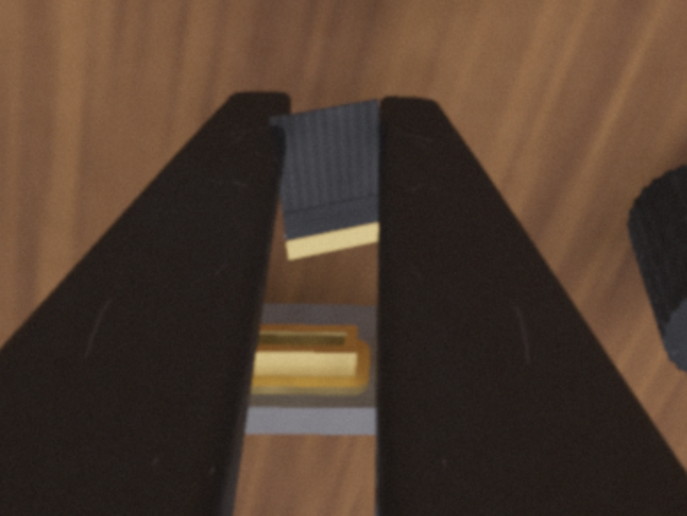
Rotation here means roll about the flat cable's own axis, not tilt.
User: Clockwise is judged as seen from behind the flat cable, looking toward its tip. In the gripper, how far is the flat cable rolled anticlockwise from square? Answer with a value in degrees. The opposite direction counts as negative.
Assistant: +14
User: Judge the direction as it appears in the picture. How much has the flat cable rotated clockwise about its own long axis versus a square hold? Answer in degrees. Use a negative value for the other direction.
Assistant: -14
